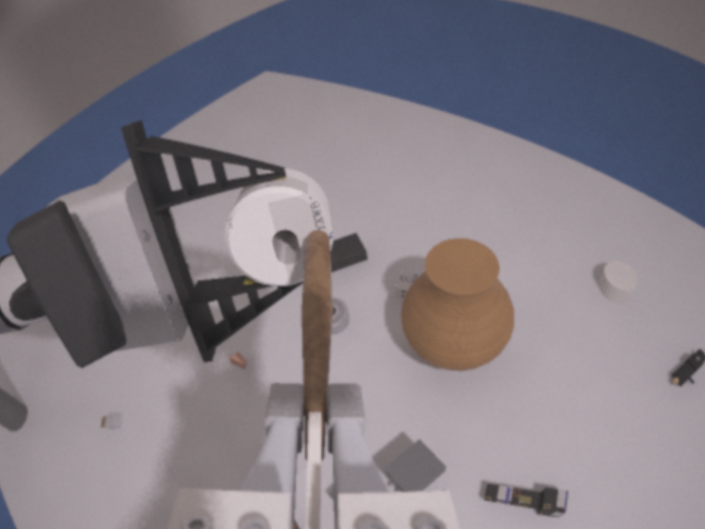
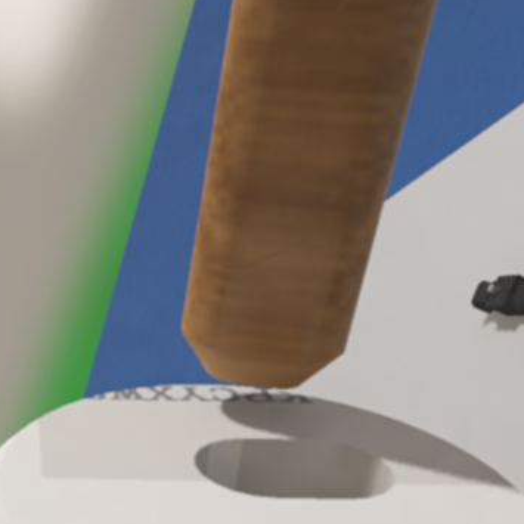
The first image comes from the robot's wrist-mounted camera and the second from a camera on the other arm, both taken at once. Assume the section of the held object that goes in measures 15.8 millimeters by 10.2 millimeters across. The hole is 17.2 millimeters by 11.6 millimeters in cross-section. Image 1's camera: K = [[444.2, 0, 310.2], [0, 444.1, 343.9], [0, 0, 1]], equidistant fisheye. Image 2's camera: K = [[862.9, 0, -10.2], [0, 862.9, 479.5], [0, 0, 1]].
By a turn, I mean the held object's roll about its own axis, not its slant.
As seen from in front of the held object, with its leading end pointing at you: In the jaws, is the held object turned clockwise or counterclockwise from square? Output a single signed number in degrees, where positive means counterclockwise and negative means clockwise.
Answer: 0
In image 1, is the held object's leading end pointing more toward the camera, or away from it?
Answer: Away
